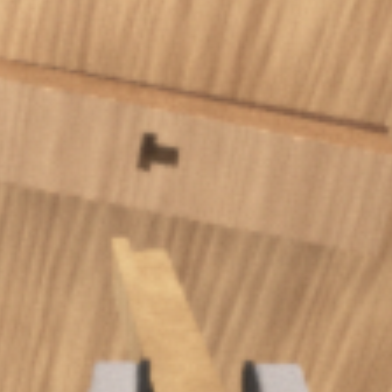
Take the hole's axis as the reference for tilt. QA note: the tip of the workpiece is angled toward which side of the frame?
Left
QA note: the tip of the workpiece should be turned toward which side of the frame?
Right
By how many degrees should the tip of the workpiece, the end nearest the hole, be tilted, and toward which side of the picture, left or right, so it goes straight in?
10° to the right
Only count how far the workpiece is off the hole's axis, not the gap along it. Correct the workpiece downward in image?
Yes
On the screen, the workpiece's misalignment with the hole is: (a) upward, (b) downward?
(a) upward
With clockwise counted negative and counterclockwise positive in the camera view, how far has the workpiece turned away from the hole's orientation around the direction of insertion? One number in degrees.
+11°
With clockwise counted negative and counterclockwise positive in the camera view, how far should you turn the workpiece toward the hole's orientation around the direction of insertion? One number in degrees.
-11°
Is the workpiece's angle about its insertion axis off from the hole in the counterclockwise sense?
Yes.
